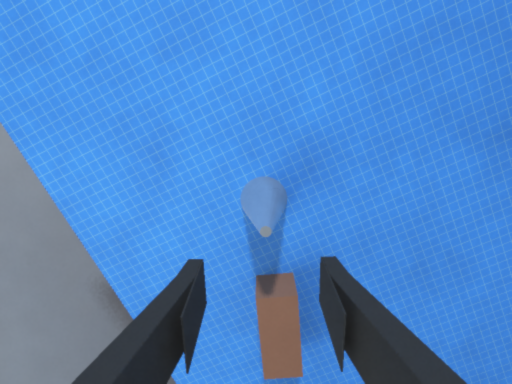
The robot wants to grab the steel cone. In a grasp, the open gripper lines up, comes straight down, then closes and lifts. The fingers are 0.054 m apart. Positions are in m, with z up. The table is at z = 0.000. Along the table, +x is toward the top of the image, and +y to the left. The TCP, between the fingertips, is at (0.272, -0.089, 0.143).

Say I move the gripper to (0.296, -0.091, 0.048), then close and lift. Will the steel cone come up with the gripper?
No.

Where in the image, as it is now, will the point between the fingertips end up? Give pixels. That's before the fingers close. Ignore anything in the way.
(263, 182)
